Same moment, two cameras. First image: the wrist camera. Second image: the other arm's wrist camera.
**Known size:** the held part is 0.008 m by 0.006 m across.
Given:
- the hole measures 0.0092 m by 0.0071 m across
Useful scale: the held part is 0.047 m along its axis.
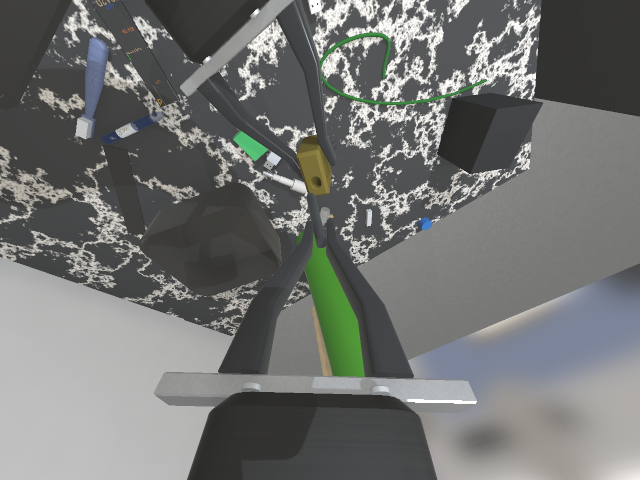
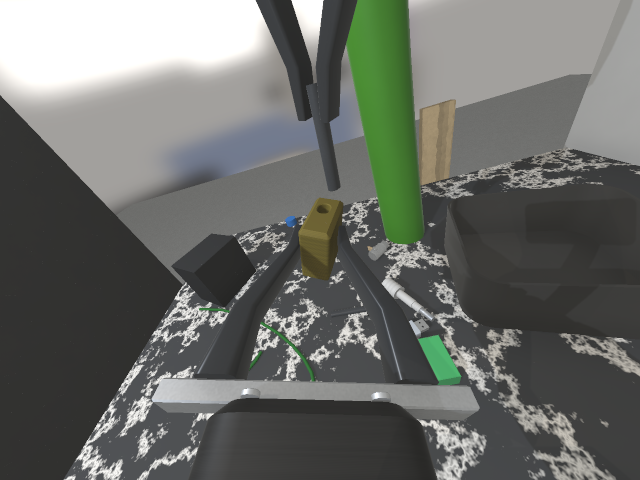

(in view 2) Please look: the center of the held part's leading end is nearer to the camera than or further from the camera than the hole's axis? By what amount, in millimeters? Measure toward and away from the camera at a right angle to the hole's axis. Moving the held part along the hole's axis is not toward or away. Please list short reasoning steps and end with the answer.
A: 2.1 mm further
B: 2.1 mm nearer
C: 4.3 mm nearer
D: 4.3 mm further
View 2: tip at (334, 188), hole at (323, 208)
View 1: tip at (310, 197), hole at (316, 182)
Let g be the gap along the axis, d the offset away from view 2's camera, and s the offset to the right in view 2
s ≈ 5.5 mm
In view 2 it looks 10.9 mm out along the axis: 0.82 g + 0.57 d - 0.02 s = 10.9
In view 1 it looks -1.6 mm across the axis (right is positive): 0.63 d - 0.78 s = -1.6
Solving: g = 10.5 mm, d = 4.3 mm
So: D
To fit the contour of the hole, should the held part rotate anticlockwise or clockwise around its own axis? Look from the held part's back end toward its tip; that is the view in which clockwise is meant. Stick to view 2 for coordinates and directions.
Anticlockwise
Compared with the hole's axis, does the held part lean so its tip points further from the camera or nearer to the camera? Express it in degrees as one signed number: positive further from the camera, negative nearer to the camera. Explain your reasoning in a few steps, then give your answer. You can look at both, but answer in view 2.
If it were straight, the held part would be seen about 60° from end-on
It's seen about 68° from end-on
Its back end leans 68 - 60 = 8° further from the camera, so its tip points nearer to the camera
So: -8
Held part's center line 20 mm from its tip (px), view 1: (314, 214)
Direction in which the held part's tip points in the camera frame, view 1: [-0.16, -0.68, 0.71]
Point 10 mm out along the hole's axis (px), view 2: (324, 192)
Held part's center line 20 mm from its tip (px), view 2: (327, 150)
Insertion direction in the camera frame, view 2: [0.01, 0.73, 0.69]
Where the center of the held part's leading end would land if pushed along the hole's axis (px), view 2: (333, 204)
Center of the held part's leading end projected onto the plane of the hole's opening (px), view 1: (312, 190)
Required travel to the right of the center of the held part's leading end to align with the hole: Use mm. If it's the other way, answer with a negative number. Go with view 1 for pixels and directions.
1.6
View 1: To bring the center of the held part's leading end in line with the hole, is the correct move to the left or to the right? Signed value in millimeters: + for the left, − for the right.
-1.6
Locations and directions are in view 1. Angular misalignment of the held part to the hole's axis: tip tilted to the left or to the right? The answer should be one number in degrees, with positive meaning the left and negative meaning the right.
14
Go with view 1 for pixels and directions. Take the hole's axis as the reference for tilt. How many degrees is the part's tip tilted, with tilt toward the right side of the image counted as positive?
-14°
